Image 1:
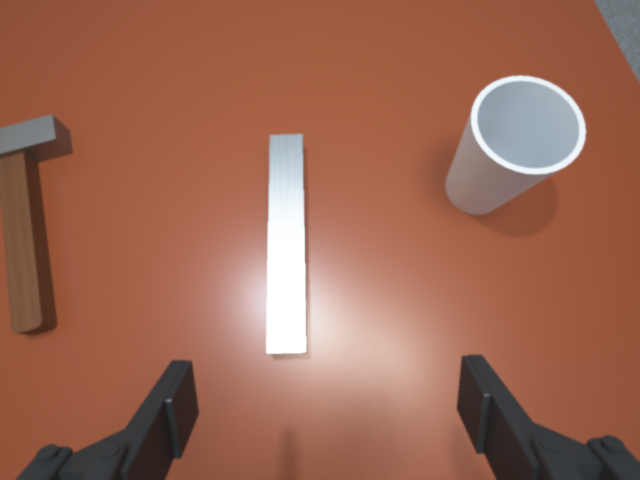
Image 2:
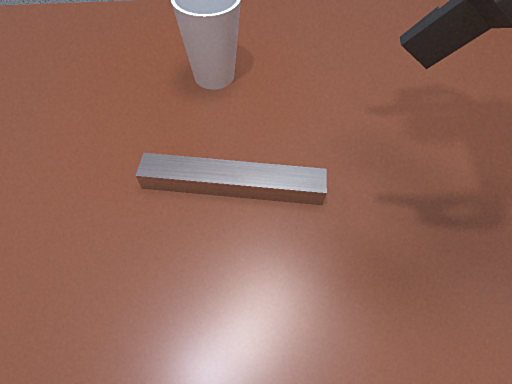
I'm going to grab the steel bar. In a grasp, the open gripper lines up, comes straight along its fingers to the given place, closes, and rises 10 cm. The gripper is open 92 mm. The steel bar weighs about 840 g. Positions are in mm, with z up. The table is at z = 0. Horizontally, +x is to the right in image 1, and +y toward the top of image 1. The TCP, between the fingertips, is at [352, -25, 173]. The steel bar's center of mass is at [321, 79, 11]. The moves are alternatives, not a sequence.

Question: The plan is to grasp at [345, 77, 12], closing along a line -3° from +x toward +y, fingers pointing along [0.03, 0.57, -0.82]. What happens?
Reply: It's held firmly, and lifts cleanly.

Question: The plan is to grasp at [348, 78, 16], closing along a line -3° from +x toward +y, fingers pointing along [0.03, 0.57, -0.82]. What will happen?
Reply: It's held firmly, and lifts cleanly.

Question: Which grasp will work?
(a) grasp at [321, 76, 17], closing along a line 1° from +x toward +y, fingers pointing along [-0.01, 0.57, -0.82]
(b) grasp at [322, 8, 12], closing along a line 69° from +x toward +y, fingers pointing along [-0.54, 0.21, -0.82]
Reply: (a)

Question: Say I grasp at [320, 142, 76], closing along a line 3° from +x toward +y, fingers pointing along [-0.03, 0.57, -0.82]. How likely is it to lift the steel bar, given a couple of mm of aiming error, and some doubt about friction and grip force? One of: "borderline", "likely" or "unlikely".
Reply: unlikely

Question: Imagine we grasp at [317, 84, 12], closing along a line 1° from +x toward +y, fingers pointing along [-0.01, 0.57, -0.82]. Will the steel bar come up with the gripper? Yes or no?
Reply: Yes

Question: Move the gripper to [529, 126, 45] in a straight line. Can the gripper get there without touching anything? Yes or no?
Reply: No

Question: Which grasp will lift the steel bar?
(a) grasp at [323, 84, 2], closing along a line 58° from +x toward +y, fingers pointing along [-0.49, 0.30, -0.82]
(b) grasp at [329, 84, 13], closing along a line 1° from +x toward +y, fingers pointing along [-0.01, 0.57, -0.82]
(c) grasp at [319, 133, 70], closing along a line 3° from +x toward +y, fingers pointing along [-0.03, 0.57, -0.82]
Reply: (b)

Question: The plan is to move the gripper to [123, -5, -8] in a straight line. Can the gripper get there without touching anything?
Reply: No.
